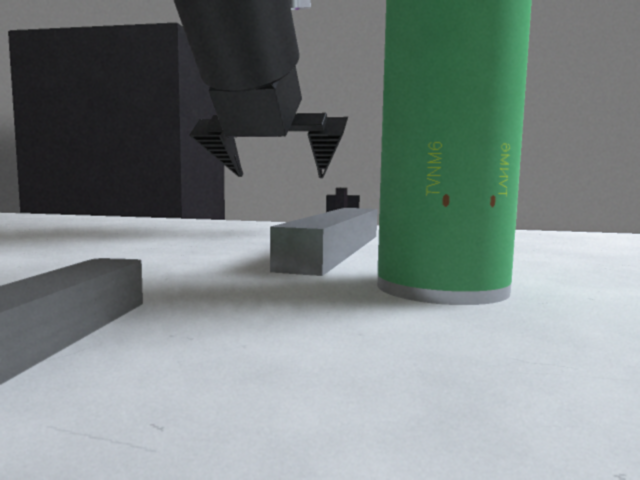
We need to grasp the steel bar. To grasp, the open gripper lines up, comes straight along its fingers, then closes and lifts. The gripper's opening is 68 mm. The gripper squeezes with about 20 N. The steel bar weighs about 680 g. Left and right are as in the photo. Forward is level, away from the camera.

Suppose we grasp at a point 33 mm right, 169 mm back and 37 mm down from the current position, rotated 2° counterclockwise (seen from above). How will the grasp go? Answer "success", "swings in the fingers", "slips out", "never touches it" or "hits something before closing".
hits something before closing
